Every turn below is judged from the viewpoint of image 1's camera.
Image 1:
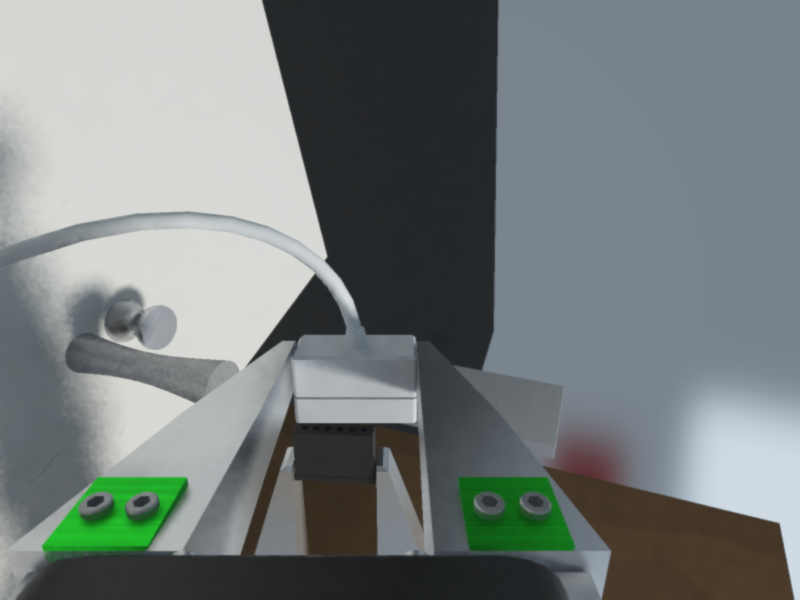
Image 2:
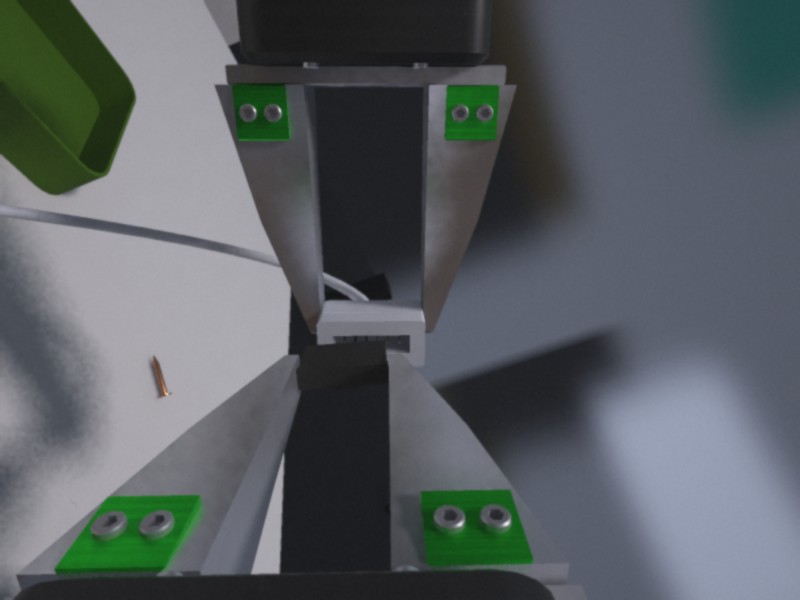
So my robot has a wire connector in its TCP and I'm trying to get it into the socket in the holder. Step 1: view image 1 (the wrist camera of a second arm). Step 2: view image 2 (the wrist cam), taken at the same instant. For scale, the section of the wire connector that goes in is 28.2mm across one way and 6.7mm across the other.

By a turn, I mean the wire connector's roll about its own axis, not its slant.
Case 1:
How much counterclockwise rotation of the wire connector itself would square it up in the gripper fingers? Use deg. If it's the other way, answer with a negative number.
3.9
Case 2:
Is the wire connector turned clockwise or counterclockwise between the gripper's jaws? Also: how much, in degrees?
clockwise, 3.9°
